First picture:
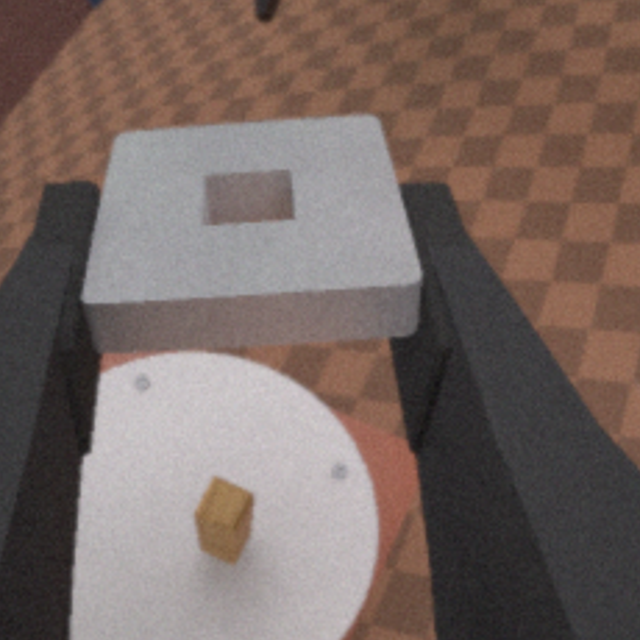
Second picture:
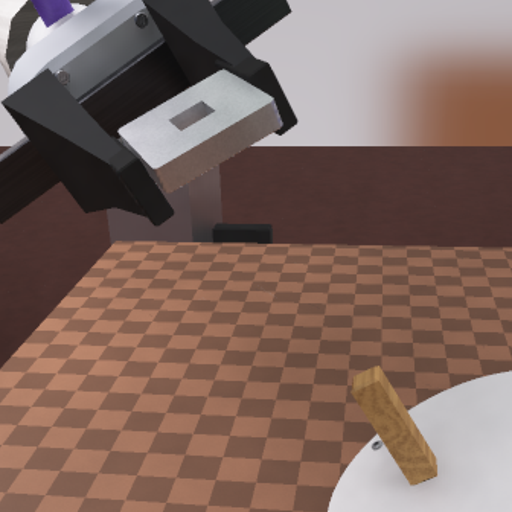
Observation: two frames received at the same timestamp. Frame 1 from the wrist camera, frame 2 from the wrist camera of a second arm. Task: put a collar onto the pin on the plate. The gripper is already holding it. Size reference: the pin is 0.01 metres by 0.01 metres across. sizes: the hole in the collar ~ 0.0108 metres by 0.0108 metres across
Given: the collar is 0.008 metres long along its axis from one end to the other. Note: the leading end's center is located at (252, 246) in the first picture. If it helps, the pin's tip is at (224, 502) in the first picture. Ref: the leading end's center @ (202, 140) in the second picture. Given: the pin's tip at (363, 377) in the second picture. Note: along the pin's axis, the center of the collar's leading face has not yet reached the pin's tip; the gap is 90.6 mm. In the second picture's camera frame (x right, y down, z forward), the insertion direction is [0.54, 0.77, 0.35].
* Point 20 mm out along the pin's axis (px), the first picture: (223, 477)
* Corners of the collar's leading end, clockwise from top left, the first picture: (124, 179), (376, 161), (420, 337), (91, 356)
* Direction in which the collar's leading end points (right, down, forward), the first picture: [0.10, 0.79, 0.61]
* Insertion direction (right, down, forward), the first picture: [0.02, 0.52, 0.86]
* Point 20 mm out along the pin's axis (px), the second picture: (333, 328)
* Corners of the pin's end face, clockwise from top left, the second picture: (353, 376), (375, 366), (374, 377), (352, 387)
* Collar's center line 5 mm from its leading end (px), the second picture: (195, 124)
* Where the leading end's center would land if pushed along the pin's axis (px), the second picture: (363, 392)
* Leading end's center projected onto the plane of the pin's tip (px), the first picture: (244, 462)
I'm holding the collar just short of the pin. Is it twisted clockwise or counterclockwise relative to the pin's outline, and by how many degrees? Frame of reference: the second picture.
Counterclockwise, 26.6 degrees.
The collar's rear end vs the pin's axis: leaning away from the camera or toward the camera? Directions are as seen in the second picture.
Toward
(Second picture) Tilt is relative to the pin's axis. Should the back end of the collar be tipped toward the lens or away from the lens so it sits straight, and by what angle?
Away from the lens, 20.3°
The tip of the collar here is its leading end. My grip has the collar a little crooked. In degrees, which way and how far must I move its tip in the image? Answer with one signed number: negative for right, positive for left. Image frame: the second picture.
-7.8°
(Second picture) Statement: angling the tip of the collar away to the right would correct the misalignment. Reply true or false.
true
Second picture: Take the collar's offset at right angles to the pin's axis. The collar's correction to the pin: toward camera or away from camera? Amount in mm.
Away from camera, 10 mm.
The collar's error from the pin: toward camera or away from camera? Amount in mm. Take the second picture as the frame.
Toward camera, 10 mm.
